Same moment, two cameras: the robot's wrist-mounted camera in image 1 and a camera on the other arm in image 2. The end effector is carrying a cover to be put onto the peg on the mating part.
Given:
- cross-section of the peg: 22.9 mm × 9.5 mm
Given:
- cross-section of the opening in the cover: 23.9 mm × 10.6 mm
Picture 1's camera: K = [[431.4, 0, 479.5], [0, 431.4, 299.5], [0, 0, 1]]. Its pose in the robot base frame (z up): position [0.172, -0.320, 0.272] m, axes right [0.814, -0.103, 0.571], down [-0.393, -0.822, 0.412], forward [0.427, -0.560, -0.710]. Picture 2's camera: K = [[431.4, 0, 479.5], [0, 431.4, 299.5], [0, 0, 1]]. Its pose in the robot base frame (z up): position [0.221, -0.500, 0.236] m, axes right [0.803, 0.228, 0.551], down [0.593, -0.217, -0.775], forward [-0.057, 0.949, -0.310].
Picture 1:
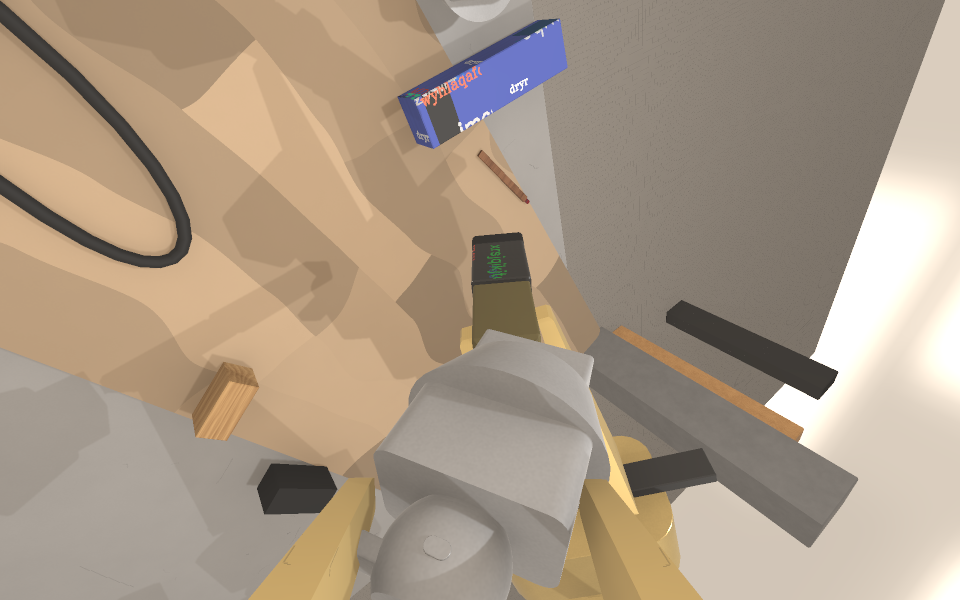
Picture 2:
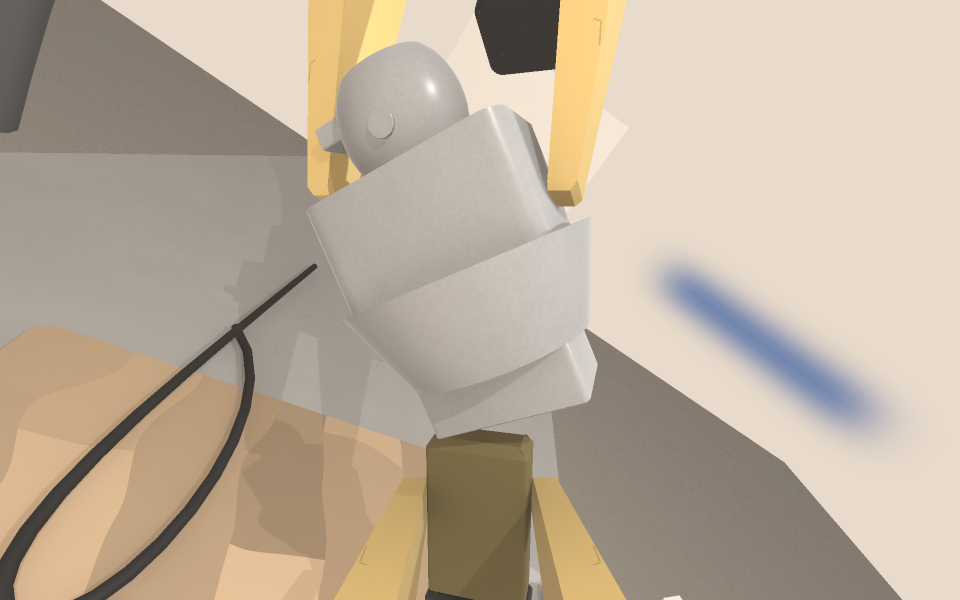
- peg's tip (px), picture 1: (507, 351)
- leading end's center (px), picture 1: (535, 366)
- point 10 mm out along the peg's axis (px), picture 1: (508, 371)
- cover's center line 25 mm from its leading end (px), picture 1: (508, 425)
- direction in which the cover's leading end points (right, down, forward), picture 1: [0.39, -0.52, 0.76]
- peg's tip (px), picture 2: (480, 435)
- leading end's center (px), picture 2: (519, 400)
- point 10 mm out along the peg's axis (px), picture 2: (480, 393)
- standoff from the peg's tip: 9.0 mm
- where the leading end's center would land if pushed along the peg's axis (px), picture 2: (518, 439)
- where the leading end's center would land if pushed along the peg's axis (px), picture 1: (532, 348)
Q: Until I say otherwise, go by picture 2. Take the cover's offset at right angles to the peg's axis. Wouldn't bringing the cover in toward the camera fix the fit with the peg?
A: No
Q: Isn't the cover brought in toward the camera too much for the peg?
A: Yes
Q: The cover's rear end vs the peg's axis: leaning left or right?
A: left
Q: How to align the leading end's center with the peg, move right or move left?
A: left
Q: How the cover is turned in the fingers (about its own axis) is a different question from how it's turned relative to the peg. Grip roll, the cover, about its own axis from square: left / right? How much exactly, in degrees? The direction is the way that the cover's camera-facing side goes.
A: 0.7° right
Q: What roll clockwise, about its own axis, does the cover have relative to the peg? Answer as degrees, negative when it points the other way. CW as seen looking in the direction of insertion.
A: 5.8
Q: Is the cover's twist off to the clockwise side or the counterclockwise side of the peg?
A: clockwise
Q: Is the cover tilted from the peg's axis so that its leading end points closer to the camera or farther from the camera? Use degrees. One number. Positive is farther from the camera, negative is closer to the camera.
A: -3.9
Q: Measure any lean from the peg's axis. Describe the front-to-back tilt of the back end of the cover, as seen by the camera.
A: Leaning away from the camera
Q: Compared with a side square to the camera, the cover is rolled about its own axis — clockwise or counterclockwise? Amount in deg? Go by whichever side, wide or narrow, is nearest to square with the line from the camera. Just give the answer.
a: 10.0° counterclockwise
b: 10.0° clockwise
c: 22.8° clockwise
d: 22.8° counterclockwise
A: c
